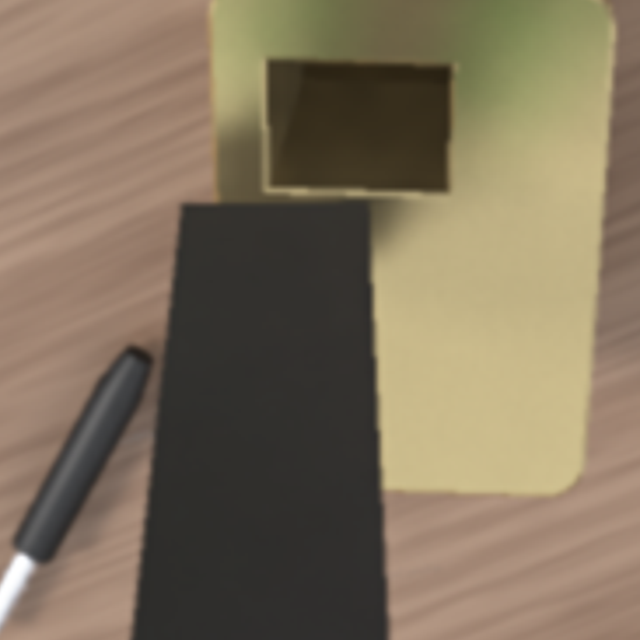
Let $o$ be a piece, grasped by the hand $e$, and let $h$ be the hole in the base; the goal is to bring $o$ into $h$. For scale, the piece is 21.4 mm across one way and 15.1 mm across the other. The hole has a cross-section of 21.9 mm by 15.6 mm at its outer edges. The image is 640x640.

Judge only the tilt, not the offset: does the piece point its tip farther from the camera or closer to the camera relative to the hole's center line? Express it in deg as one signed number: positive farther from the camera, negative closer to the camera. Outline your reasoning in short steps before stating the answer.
If it were straight, the piece would be seen about 21° from end-on
It's seen about 29° from end-on
Its back end leans 29 - 21 = 8° farther from the camera, so its tip points closer to the camera
Final answer: -8

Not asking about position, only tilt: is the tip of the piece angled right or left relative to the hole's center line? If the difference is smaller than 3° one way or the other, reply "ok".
Left

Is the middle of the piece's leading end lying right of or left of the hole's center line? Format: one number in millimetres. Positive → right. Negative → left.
-5.4

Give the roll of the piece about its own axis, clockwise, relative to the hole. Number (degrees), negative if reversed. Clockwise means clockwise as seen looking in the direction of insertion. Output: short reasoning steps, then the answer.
Across its tip, its midline runs from x=185, y=262 to x=369, y=260
Matched to the hole, that would run from x=185, y=261 to x=369, y=261
So it's rolled about 1° counterclockwise
Final answer: -1

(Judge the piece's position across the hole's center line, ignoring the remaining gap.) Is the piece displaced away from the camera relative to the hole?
Yes

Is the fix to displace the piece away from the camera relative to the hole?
No

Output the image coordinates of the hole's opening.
x=358, y=128

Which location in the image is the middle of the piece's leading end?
x=277, y=261

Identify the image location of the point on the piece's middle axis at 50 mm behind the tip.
x=269, y=518

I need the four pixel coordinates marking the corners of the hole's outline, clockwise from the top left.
x=265, y=60, x=452, y=65, x=448, y=195, x=267, y=189

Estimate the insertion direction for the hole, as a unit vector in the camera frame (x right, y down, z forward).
[0.03, -0.48, 0.88]

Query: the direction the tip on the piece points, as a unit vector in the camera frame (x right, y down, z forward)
[-0.04, -0.61, 0.79]

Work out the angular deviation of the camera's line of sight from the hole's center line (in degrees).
17°

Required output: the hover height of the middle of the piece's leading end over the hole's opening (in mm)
12.4 mm

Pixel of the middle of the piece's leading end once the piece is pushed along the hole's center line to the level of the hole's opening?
x=287, y=226
